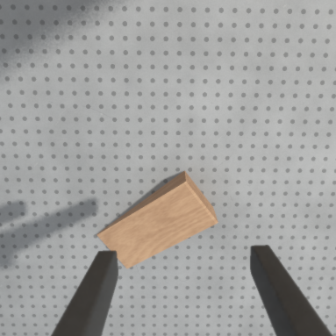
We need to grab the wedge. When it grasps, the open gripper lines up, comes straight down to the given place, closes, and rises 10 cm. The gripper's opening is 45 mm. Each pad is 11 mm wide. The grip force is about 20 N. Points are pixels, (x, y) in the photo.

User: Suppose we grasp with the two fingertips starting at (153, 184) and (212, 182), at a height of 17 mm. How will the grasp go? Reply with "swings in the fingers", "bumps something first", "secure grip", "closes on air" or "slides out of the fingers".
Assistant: slides out of the fingers
